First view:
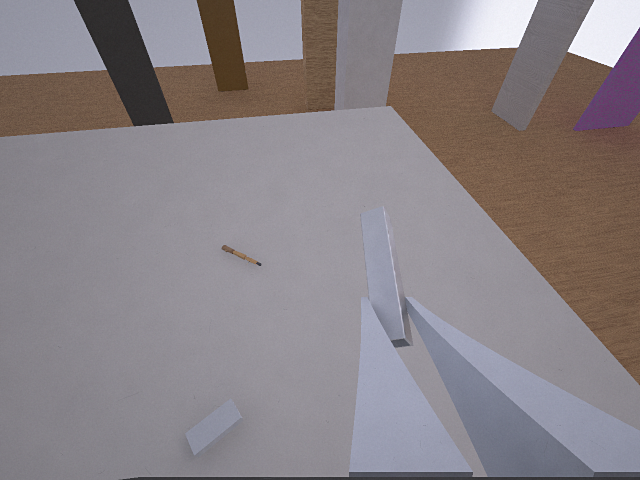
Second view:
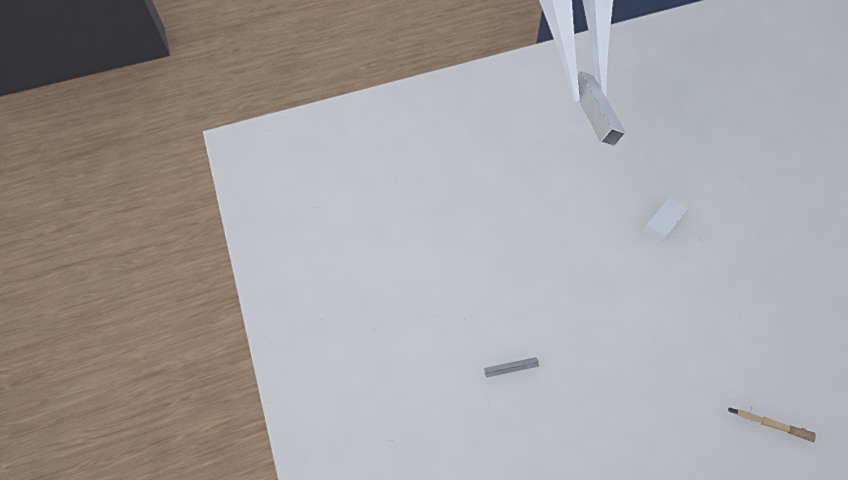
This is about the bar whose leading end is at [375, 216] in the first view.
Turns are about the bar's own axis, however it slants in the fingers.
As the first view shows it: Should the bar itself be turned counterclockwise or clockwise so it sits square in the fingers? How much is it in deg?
28 degrees clockwise
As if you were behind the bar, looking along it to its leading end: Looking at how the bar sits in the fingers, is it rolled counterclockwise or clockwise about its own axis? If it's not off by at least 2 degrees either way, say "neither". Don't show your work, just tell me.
Counterclockwise
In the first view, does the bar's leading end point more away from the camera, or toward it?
Away
